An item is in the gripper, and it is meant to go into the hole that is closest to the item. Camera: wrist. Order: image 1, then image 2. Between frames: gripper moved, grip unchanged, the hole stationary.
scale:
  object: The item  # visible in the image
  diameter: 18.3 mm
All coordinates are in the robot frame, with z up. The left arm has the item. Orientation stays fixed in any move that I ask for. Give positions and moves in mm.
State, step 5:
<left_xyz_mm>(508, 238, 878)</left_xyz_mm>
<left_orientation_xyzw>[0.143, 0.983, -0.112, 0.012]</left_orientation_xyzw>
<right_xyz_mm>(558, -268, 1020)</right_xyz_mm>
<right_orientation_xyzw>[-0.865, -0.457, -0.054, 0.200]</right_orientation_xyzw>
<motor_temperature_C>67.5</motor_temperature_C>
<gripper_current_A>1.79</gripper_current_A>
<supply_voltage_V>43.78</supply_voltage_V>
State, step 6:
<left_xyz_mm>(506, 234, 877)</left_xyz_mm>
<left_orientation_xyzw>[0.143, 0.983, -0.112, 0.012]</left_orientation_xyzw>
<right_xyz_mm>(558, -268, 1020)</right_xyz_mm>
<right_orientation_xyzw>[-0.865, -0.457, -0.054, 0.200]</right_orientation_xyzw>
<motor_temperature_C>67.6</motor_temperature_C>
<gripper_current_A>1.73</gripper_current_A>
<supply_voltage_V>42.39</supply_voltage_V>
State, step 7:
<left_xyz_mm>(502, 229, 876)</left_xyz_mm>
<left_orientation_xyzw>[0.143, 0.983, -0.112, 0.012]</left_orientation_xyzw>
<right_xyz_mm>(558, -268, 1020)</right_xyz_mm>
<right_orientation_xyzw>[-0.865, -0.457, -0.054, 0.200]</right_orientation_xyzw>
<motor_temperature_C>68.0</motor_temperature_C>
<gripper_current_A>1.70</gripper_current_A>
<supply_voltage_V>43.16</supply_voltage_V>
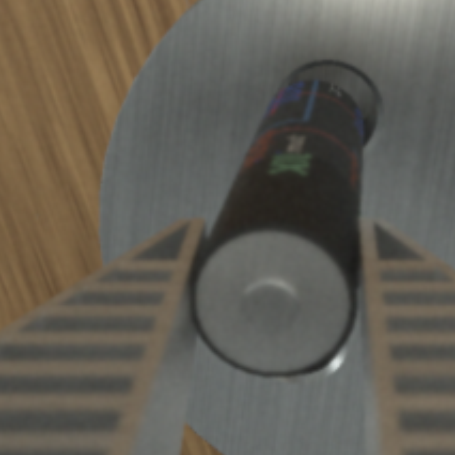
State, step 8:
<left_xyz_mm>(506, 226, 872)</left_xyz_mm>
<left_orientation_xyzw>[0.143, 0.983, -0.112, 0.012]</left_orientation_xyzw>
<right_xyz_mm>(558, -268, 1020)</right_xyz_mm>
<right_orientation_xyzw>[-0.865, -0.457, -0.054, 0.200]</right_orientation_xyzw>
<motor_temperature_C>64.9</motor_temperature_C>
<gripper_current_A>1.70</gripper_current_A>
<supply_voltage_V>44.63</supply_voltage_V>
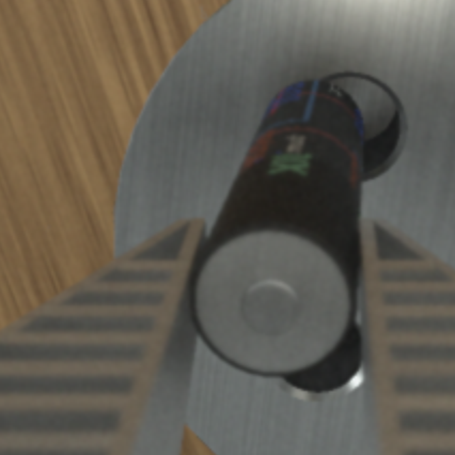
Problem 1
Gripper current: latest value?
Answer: 1.70 A
